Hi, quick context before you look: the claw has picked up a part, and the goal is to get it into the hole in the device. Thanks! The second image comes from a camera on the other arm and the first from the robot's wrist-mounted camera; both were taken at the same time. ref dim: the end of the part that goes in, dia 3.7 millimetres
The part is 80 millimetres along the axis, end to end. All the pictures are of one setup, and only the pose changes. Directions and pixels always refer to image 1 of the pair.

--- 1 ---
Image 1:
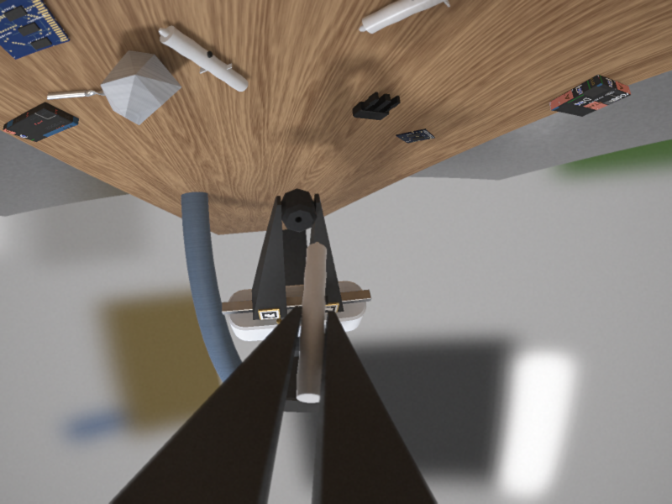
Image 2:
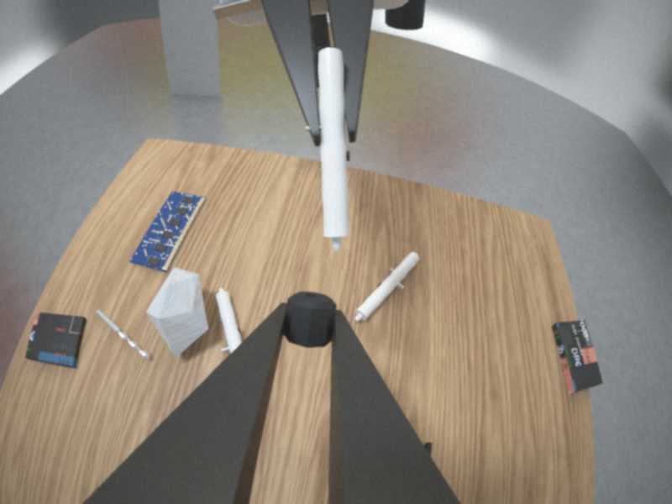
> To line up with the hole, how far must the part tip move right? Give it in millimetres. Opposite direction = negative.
-7.5

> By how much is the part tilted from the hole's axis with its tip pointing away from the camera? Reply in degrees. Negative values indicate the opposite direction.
1

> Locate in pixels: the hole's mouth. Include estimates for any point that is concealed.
(298, 219)

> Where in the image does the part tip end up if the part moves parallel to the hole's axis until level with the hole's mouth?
(312, 219)

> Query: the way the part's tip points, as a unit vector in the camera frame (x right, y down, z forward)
[-0.01, -0.71, 0.70]

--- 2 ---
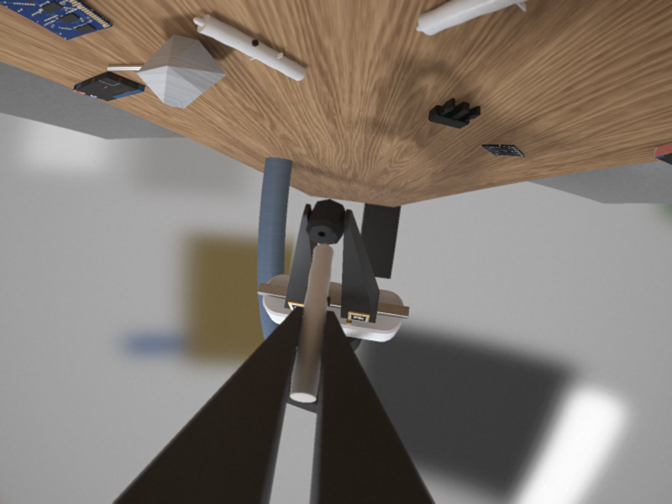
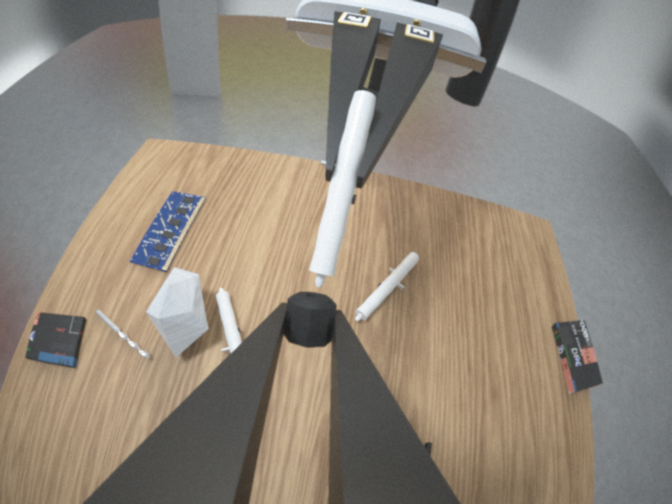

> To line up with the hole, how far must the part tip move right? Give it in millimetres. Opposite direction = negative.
-2.8

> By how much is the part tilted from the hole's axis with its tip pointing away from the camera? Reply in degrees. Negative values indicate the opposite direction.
7

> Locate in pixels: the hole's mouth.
(321, 234)

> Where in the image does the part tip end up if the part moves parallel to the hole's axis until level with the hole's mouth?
(326, 237)

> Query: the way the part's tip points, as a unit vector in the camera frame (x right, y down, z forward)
[0.07, -0.70, 0.71]

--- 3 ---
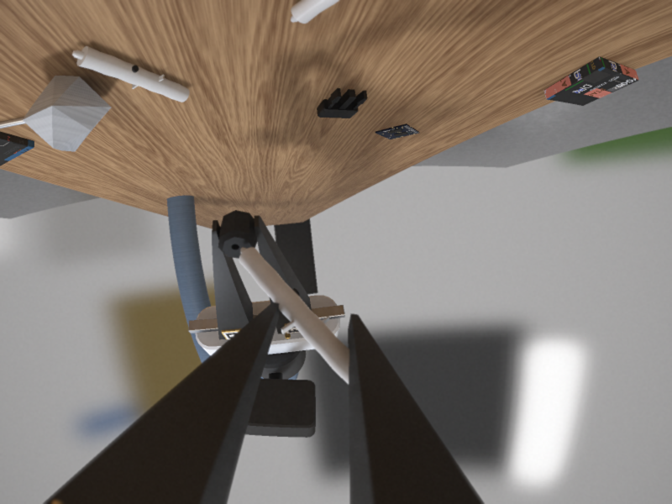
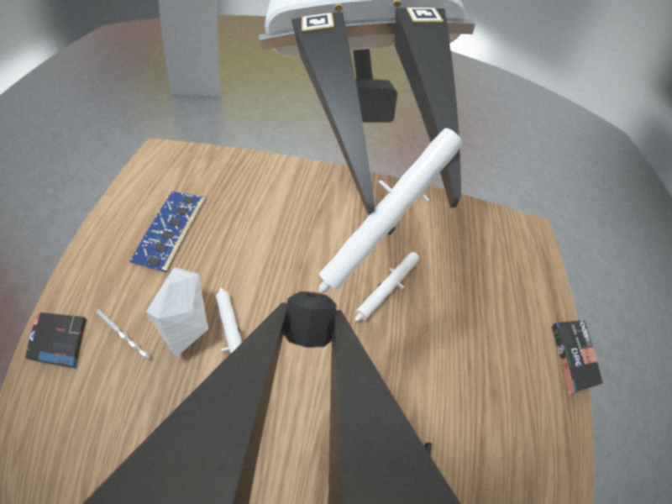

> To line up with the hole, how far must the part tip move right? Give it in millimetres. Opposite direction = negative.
-3.4

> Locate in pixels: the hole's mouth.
(235, 247)

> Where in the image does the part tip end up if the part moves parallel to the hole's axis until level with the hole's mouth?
(242, 245)

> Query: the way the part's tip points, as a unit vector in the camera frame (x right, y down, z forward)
[-0.67, -0.61, 0.43]

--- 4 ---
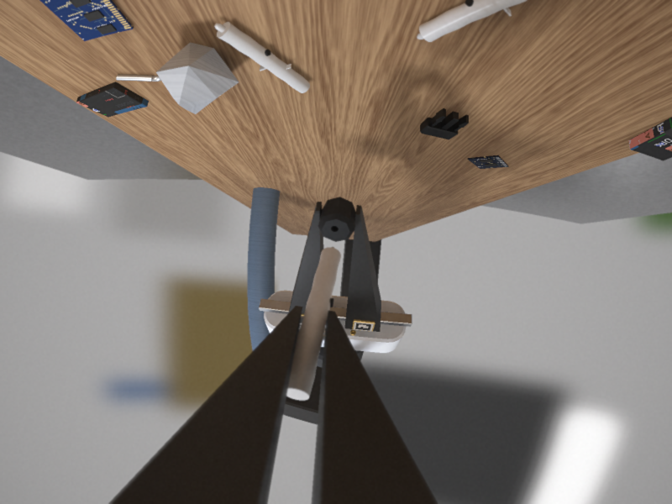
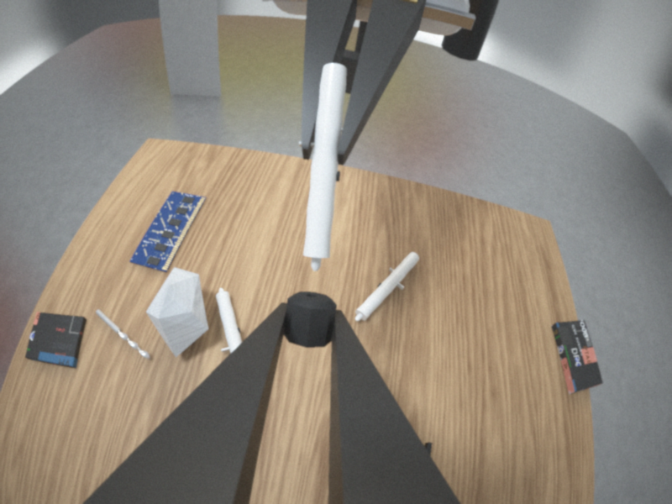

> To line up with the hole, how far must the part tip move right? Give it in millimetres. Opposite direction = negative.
-0.8

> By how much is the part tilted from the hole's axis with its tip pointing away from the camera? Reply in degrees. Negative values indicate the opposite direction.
1

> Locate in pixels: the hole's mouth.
(334, 228)

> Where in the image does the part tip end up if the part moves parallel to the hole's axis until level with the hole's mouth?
(335, 234)

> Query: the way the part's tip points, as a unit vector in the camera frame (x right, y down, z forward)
[0.15, -0.66, 0.74]

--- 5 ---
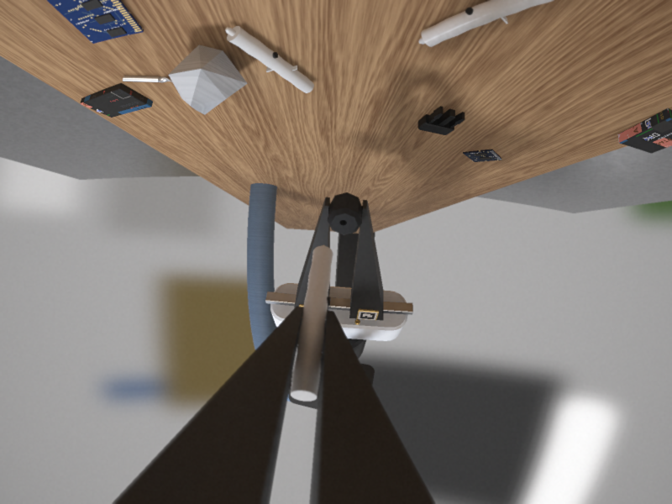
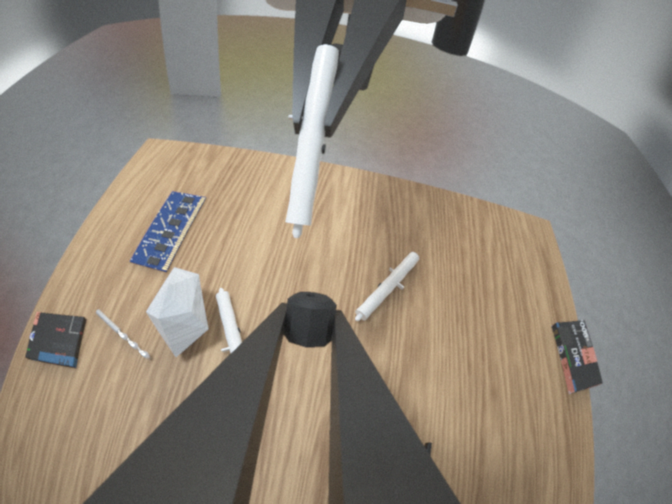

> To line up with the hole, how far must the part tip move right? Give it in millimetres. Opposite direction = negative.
8.6

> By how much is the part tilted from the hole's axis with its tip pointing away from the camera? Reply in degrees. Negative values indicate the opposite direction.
2

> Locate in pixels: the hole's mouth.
(343, 222)

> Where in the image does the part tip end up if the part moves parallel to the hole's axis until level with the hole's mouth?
(327, 220)

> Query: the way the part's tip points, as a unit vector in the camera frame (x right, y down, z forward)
[0.06, -0.67, 0.74]

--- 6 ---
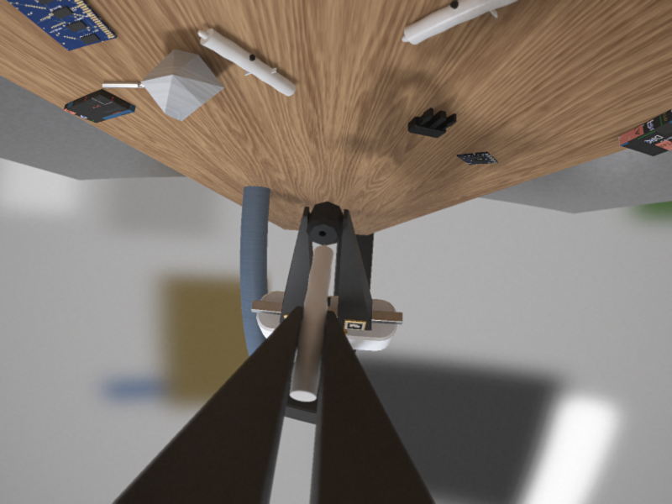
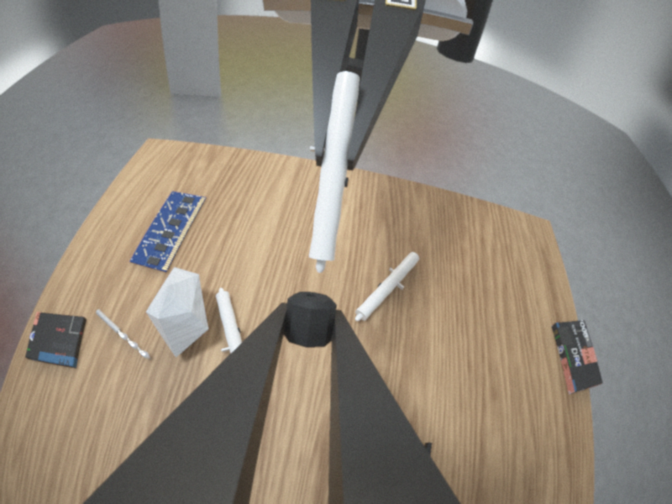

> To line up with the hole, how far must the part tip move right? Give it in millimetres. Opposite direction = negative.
-2.1

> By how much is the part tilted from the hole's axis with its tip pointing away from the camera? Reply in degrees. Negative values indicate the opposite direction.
2

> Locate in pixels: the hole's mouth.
(322, 233)

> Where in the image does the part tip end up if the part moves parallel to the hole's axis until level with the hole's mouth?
(326, 233)

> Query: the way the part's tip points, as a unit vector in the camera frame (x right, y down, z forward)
[0.07, -0.68, 0.73]
